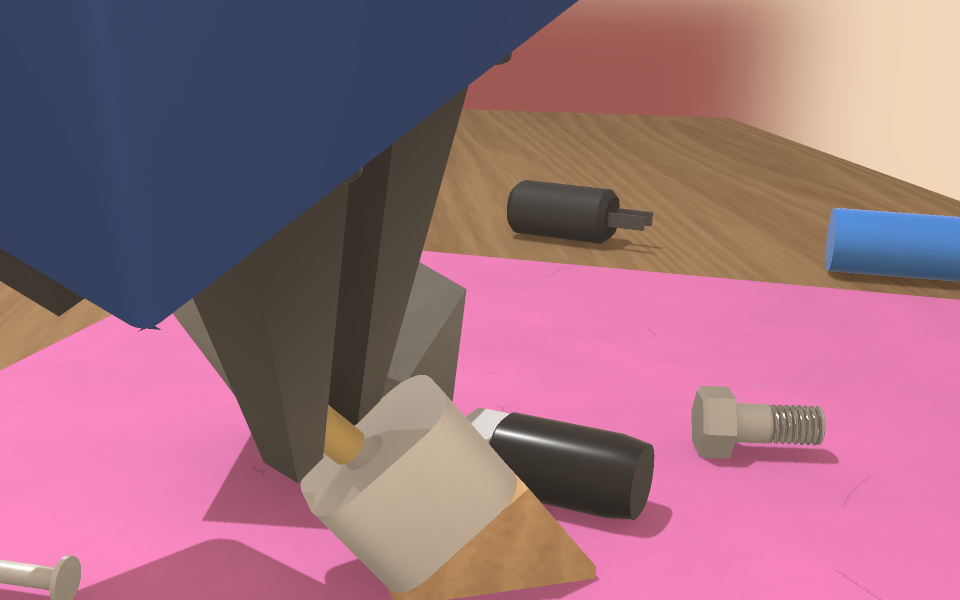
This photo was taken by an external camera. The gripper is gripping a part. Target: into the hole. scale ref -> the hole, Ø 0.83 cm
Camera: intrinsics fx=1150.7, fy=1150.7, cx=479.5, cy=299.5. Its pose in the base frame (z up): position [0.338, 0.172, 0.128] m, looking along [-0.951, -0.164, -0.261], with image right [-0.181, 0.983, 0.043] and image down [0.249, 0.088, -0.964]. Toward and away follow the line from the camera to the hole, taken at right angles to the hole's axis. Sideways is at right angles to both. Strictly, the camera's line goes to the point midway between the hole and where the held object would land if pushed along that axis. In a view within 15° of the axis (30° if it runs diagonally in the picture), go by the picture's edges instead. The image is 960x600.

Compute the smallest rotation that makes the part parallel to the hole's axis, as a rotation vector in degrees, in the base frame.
[-3, -8, -4]
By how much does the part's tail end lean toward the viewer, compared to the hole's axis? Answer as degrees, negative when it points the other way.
6
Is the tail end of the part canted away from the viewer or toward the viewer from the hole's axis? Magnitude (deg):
Toward, 6 deg
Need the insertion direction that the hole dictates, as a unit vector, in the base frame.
[-0.32, 0.55, -0.77]
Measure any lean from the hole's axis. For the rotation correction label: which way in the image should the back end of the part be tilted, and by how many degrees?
Right, 7°
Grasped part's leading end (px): (349, 447)
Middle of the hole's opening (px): (364, 452)
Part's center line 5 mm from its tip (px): (330, 432)
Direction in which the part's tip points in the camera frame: [0.61, 0.59, 0.53]
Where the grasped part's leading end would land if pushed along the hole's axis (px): (359, 458)
